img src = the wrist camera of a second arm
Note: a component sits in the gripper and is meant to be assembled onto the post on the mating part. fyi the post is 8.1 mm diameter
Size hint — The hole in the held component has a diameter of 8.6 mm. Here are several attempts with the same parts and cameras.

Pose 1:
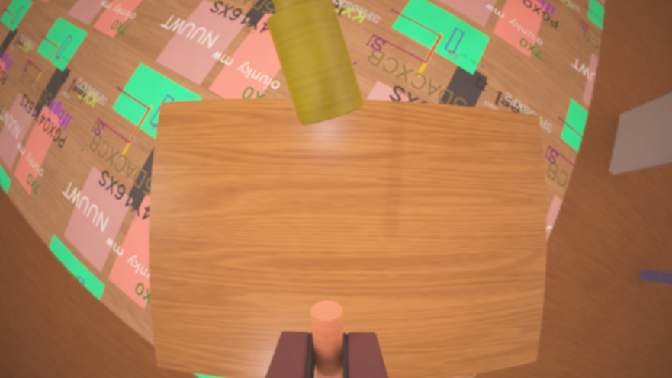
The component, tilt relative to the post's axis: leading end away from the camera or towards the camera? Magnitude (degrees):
2.4° away

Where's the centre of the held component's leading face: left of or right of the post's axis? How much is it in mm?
2.2 mm right

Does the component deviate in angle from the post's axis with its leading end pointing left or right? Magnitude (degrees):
16.9° right

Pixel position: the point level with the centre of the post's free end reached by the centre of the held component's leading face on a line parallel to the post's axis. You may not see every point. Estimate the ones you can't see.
(334, 292)

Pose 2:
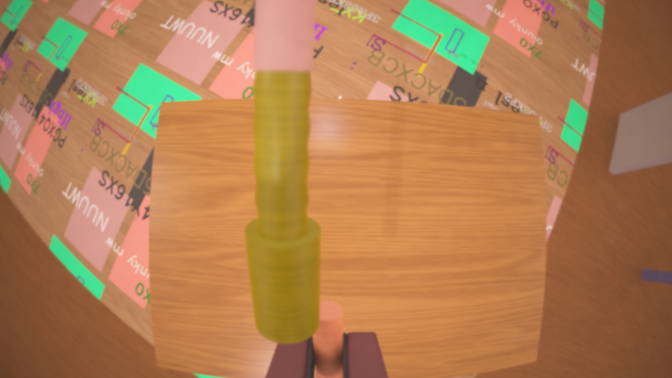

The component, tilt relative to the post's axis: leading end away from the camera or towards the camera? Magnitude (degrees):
1.7° away

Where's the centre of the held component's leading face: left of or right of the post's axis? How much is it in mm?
9.7 mm left

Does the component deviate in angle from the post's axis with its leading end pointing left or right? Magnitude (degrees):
2.6° left

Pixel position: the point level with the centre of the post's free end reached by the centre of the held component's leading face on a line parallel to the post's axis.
(288, 330)

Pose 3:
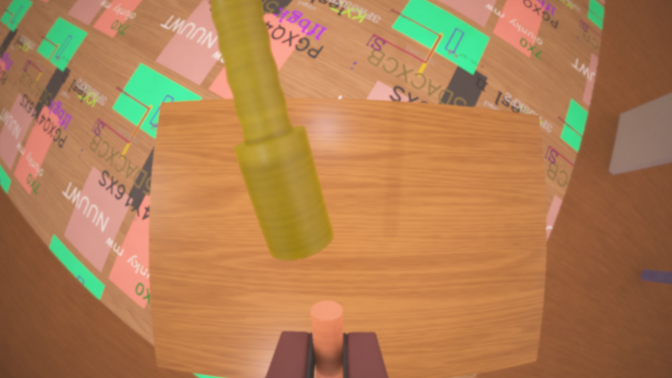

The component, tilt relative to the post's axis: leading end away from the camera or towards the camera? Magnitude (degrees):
1.1° away

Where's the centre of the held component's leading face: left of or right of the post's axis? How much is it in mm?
5.1 mm left

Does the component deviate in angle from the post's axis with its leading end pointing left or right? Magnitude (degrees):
13.0° right

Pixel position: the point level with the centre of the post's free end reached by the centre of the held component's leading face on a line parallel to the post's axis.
(306, 312)

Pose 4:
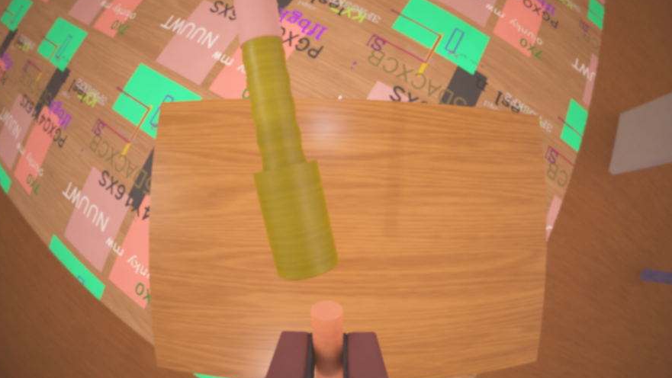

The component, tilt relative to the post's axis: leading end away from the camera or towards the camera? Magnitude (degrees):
12.5° towards

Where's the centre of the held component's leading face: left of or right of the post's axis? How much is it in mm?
3.9 mm left

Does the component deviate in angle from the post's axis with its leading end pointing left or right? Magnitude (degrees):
10.3° right

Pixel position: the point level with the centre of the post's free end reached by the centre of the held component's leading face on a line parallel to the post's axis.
(311, 308)

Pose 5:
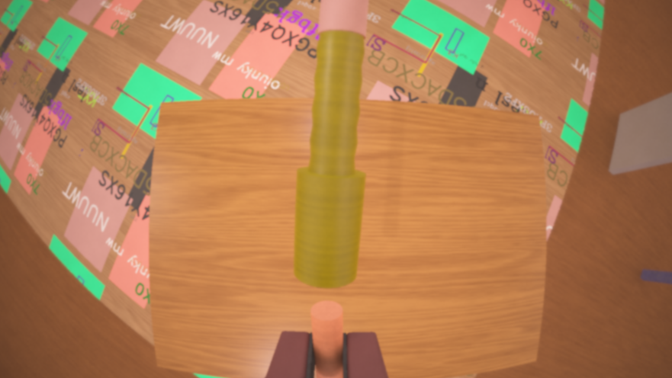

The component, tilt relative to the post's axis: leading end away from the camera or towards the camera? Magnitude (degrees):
5.7° towards

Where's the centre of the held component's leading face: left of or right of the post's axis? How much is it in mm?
0.0 mm

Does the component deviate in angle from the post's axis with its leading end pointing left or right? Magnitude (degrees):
4.7° left

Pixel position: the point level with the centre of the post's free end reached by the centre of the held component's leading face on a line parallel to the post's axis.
(326, 310)

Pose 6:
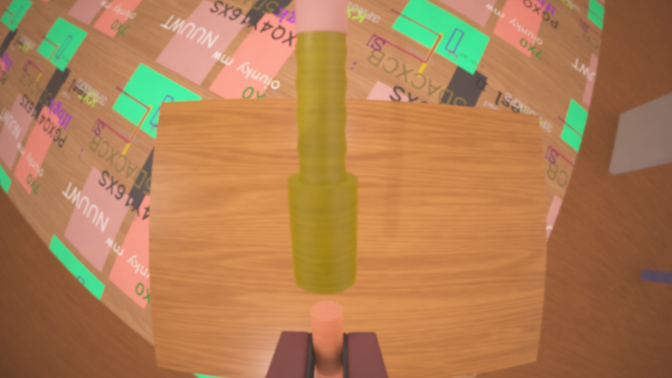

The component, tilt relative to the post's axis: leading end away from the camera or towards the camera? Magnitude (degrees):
0.0°

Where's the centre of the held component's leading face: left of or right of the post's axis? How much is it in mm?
0.0 mm

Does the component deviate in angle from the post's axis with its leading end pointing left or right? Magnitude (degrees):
0.0°

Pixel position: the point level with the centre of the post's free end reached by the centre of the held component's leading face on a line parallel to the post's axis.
(326, 310)

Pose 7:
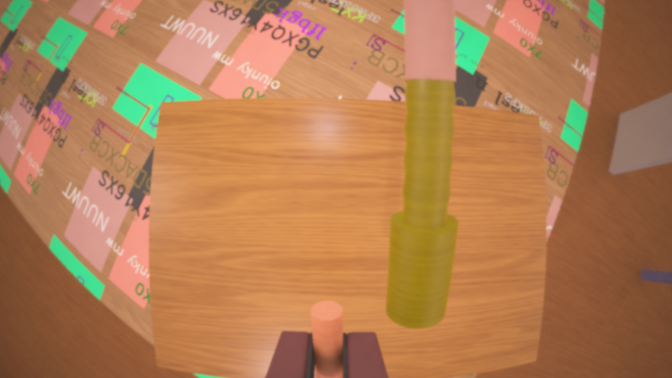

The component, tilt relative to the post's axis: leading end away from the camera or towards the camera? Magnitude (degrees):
2.5° towards

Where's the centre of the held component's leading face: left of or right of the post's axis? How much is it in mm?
22.2 mm right

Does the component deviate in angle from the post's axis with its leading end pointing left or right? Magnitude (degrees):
0.6° right

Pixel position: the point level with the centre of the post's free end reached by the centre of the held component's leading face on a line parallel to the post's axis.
(414, 315)

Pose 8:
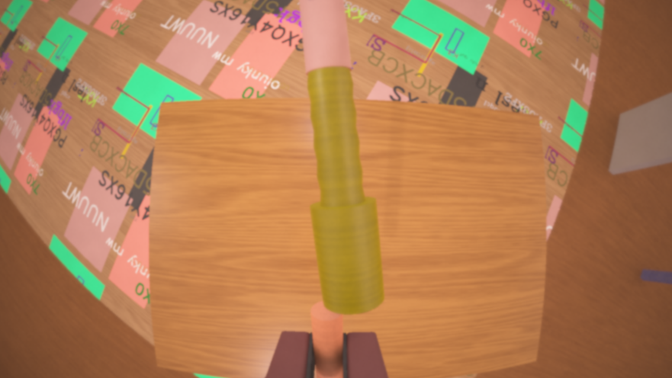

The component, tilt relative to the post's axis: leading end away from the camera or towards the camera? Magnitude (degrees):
11.1° towards

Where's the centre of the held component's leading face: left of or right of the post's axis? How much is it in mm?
6.8 mm right

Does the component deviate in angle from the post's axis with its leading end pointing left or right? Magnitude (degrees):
5.9° right

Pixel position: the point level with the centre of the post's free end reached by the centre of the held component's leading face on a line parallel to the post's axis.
(353, 314)
